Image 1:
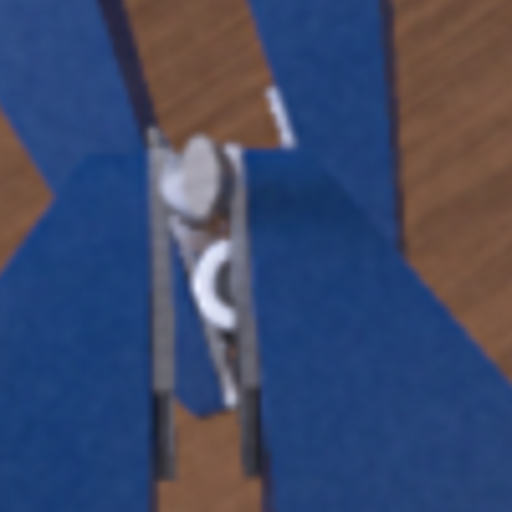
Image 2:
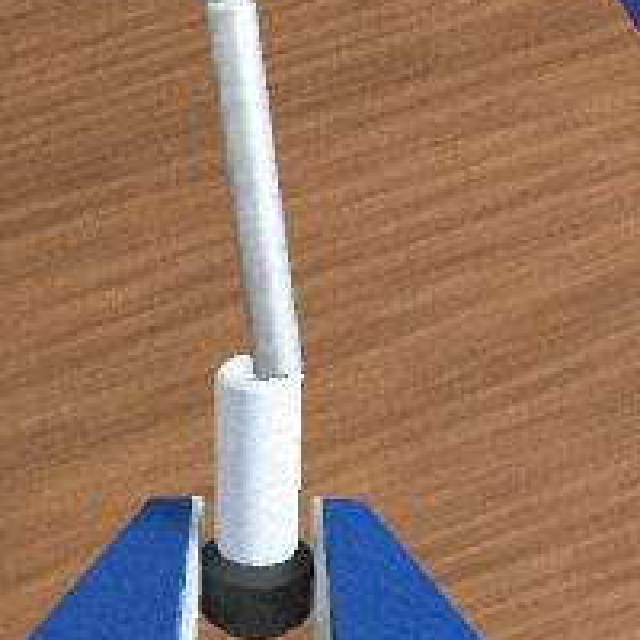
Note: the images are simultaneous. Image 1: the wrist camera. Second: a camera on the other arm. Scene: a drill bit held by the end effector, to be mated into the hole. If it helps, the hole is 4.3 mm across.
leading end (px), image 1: x=198, y=225
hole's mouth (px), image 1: x=239, y=283
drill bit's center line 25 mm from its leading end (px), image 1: x=199, y=210
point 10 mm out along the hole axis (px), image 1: x=217, y=270
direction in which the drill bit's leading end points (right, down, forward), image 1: [0.05, 0.12, 0.99]
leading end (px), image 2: x=277, y=373
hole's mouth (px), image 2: x=259, y=369
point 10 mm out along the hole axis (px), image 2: x=260, y=253
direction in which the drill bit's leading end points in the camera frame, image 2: [0.14, 0.93, 0.33]
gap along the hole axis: 1.9 mm
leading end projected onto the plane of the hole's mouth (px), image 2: x=277, y=395
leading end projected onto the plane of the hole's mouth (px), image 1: x=203, y=228
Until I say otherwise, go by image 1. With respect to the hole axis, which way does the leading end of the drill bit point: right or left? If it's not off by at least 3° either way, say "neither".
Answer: left
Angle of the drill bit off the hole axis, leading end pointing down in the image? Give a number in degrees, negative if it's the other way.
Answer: -5
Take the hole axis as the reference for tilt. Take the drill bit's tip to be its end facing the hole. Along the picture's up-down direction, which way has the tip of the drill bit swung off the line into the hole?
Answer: Upward
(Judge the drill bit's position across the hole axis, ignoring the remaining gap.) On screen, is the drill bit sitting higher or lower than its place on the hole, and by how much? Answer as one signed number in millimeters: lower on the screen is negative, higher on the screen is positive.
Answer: +4.2 mm
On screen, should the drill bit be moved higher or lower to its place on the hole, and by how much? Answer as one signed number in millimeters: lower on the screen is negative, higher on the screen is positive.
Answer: -4.2 mm
